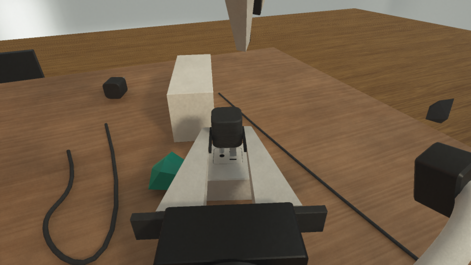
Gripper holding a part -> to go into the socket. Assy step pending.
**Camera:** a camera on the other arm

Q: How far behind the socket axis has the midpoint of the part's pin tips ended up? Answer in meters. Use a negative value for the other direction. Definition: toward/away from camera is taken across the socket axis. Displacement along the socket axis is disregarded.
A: -0.0026
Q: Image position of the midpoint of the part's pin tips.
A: (227, 152)
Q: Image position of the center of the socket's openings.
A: (227, 155)
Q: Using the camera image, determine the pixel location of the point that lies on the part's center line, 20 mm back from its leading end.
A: (227, 135)
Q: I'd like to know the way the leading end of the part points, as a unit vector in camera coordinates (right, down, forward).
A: [0.01, 0.84, 0.55]
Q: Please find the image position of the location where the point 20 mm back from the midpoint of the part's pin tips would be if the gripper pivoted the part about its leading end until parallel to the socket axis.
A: (227, 135)
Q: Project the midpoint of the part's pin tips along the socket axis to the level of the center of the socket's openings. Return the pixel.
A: (227, 157)
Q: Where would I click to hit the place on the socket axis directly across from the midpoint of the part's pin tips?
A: (227, 150)
